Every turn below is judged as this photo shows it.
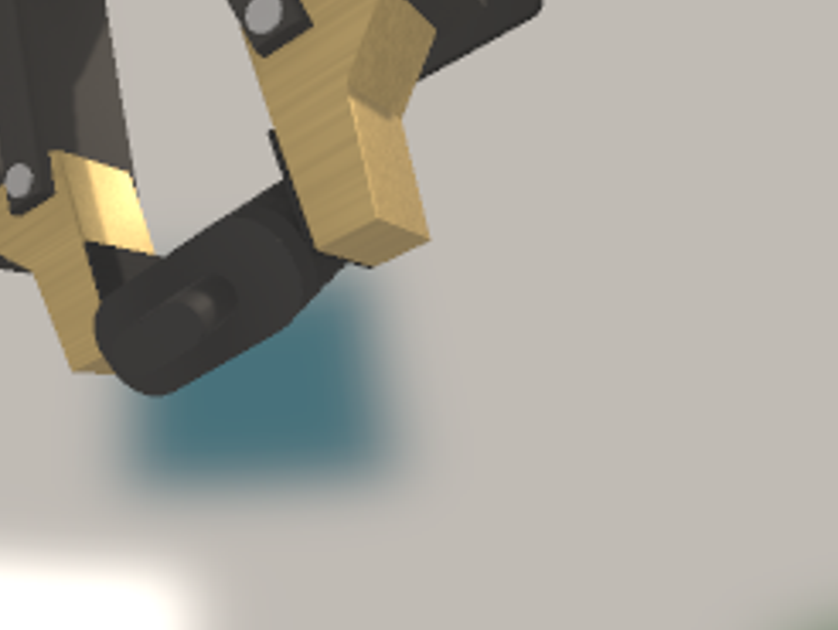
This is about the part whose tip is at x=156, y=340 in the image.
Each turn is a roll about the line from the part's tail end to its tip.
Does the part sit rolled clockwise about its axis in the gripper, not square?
no

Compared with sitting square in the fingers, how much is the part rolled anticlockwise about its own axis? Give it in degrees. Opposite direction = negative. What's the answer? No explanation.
5
